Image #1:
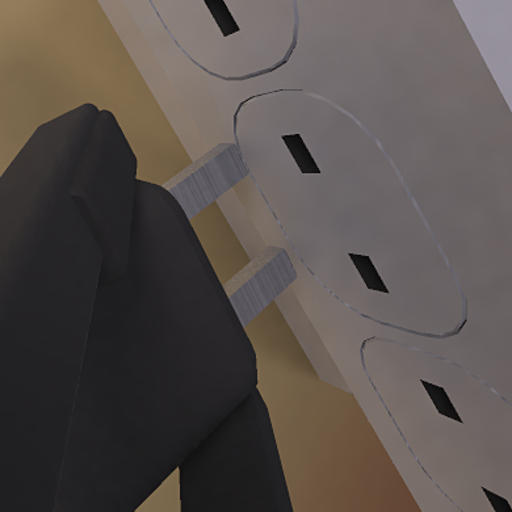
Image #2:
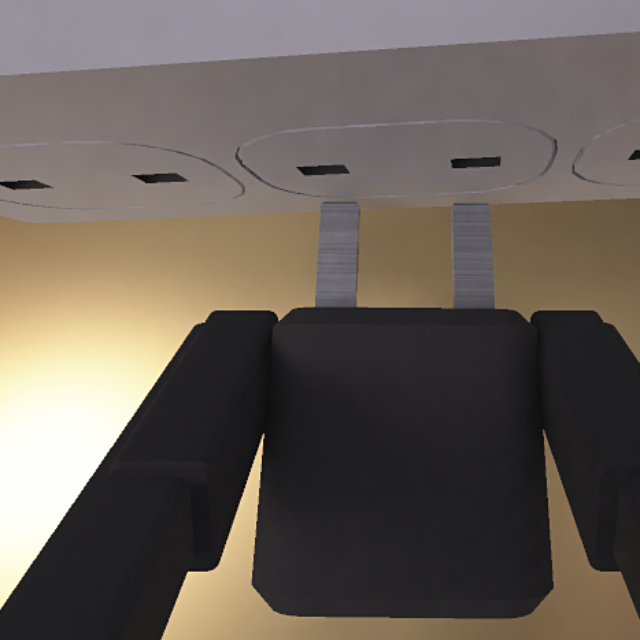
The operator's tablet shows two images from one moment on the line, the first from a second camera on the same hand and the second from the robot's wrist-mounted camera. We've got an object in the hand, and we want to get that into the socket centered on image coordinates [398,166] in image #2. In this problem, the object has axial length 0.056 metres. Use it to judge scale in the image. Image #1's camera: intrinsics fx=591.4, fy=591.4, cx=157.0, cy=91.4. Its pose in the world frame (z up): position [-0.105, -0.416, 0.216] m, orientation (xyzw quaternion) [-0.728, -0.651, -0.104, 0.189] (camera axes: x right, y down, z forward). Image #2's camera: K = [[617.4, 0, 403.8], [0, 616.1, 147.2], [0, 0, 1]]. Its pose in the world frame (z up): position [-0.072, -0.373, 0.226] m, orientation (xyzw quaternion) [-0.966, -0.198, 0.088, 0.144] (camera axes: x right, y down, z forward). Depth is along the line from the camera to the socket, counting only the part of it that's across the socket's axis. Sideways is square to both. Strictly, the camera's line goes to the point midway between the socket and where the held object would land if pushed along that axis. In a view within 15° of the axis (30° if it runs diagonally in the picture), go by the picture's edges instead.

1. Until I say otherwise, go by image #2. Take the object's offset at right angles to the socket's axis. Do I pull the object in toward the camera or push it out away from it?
Pull it in toward the camera, 18.0 mm.
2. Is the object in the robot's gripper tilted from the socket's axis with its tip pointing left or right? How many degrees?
2° right
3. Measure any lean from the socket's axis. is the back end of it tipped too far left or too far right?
left
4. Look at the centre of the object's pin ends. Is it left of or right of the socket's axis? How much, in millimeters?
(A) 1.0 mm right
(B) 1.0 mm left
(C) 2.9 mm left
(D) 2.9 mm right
A
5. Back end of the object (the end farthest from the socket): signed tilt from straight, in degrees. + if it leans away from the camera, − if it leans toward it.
-3°
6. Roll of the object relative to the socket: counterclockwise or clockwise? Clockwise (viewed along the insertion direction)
Clockwise
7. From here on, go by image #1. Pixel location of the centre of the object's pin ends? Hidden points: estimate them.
(260, 209)
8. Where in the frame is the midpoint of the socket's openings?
(334, 214)
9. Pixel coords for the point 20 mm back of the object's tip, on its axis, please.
(179, 276)
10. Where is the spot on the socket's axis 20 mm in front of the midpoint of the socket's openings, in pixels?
(244, 295)
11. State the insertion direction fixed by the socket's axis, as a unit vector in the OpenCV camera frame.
[0.77, -0.49, 0.41]
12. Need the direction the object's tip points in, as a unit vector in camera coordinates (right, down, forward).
[0.76, -0.47, 0.46]
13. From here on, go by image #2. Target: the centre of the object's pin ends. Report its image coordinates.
(405, 204)
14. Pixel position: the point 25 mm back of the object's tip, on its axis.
(404, 359)
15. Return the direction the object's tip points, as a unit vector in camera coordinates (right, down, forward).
[0.01, -0.93, 0.36]
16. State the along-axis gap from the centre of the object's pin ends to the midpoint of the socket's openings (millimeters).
1.4
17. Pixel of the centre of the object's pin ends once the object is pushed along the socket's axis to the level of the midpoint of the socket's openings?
(405, 196)
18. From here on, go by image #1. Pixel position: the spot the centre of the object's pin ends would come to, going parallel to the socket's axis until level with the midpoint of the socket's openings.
(266, 204)
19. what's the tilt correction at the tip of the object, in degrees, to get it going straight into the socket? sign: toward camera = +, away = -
+3°
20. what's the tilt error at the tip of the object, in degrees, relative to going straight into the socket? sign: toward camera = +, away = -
-3°
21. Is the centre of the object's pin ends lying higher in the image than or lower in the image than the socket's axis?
Higher
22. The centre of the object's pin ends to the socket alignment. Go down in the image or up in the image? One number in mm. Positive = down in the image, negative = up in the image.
8.3
